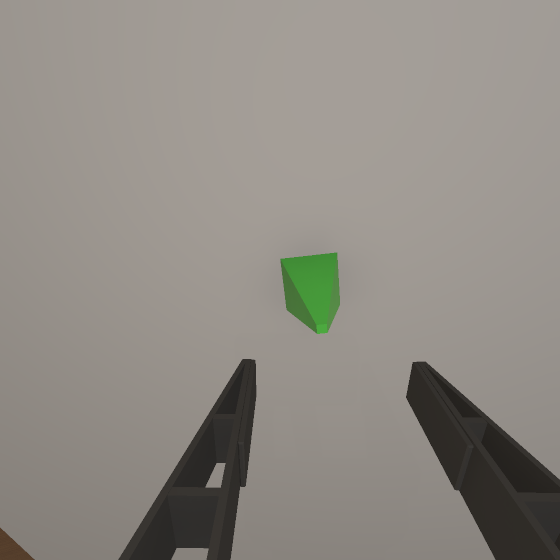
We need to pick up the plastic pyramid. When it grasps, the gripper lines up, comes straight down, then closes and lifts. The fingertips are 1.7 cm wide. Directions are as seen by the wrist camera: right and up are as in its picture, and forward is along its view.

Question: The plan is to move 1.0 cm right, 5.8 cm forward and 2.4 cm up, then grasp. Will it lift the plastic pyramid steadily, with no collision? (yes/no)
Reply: yes

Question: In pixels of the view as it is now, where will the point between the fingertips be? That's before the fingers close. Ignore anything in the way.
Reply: (331, 304)

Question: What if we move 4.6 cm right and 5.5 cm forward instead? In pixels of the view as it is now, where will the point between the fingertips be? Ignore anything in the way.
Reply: (397, 346)

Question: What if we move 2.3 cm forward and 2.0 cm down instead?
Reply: (323, 407)
